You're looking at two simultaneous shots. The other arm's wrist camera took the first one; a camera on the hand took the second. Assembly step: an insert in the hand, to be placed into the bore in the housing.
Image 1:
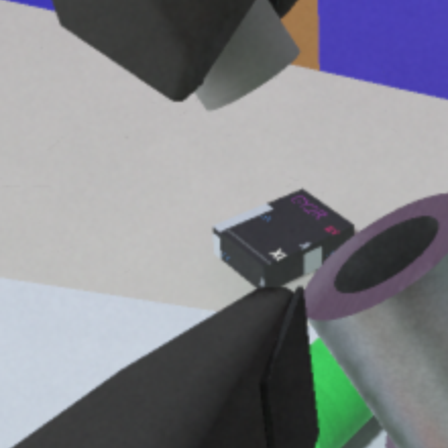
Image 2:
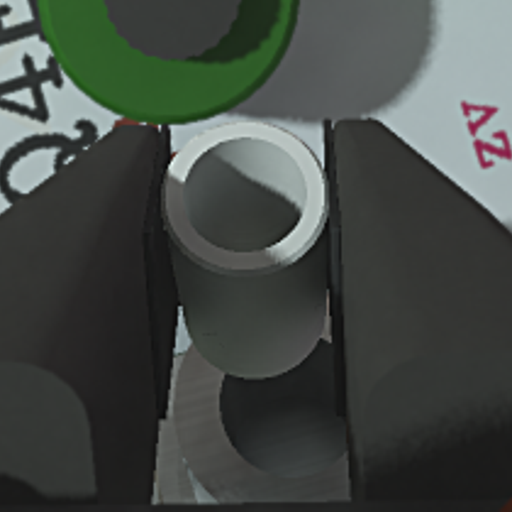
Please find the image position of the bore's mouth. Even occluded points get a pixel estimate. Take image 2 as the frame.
(290, 401)
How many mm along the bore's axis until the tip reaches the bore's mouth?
30.9 mm
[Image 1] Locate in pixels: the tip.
(253, 79)
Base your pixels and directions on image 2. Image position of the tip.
(254, 306)
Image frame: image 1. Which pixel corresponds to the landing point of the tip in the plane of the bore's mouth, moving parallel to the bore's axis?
(377, 266)
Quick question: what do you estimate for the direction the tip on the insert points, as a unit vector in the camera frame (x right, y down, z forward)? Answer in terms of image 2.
[0.05, 0.61, 0.79]
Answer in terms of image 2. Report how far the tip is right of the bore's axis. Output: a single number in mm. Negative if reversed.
-2.9
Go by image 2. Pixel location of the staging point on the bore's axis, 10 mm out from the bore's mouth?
(288, 373)
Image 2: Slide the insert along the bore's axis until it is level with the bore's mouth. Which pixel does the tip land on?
(266, 403)
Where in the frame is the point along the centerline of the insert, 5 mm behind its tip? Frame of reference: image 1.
(231, 47)
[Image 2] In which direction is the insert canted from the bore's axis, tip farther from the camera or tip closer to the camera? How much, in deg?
1° closer
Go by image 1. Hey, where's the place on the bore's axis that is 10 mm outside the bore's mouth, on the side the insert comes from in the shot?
(348, 196)
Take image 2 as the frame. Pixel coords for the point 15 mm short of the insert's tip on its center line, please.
(249, 242)
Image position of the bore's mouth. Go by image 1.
(386, 253)
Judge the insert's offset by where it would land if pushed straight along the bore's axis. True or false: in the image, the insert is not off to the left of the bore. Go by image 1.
False
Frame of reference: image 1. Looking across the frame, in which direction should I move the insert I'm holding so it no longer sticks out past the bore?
To the right.
